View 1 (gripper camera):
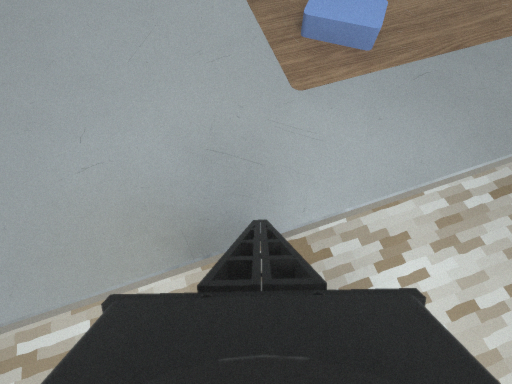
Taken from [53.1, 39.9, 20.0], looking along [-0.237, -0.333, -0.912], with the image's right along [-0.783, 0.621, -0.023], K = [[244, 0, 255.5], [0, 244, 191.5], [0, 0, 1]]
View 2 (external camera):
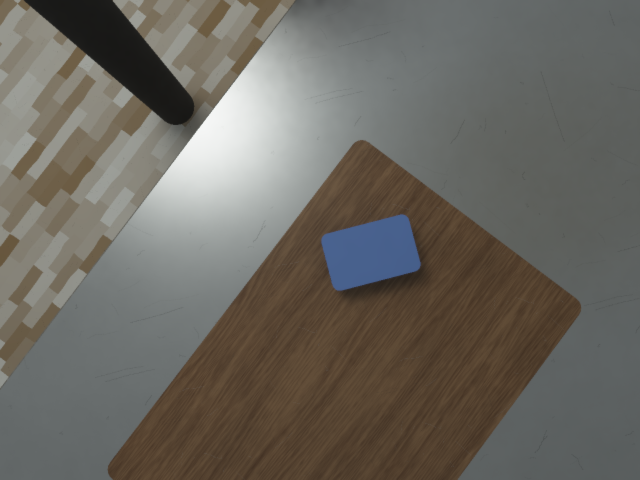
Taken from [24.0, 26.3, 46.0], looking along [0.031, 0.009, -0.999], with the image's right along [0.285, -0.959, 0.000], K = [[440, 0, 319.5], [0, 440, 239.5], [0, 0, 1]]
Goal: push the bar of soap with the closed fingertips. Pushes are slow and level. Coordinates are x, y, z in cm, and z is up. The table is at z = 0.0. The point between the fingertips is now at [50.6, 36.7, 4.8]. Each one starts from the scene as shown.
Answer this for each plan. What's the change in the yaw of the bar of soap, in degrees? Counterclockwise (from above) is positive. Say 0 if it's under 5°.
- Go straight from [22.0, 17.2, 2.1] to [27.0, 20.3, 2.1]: 42
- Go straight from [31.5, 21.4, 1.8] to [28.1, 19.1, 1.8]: -23
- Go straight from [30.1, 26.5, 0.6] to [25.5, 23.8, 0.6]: 20
